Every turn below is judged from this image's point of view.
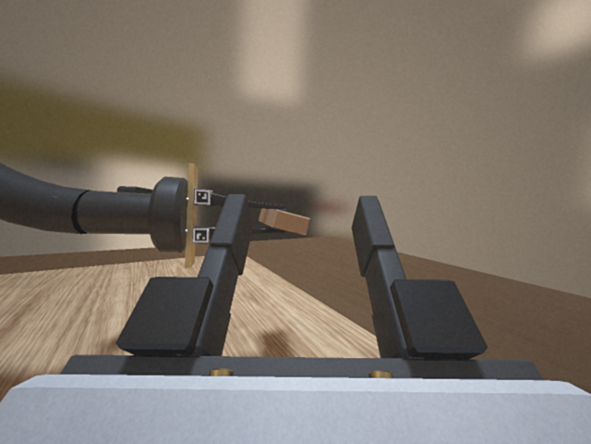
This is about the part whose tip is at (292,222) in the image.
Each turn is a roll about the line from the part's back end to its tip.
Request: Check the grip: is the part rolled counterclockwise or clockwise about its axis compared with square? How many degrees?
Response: 12° clockwise
